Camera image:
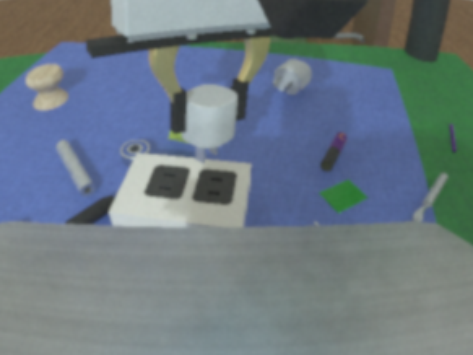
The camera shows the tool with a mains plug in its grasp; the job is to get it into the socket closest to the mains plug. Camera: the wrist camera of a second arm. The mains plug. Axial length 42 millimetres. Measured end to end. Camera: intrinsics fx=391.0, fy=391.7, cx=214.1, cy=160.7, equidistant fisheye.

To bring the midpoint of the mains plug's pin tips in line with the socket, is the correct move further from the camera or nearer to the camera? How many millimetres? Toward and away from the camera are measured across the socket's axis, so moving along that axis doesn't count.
nearer, 2 mm

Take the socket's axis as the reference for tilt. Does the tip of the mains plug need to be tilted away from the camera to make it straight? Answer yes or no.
yes

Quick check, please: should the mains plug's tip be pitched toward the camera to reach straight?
No

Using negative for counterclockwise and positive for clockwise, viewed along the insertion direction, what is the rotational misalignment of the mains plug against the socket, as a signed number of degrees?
+30°

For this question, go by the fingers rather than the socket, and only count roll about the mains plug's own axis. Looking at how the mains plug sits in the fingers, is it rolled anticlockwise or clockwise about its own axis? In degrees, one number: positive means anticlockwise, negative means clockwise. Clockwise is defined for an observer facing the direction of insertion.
23

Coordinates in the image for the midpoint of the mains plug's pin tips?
[206, 157]

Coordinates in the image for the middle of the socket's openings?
[215, 185]

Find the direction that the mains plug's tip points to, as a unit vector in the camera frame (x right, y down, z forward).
[-0.05, 0.83, 0.56]

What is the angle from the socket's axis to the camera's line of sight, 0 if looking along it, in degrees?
46 degrees

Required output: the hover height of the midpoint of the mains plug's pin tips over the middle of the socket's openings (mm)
23 mm

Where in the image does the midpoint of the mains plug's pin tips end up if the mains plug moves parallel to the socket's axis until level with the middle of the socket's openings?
[207, 184]
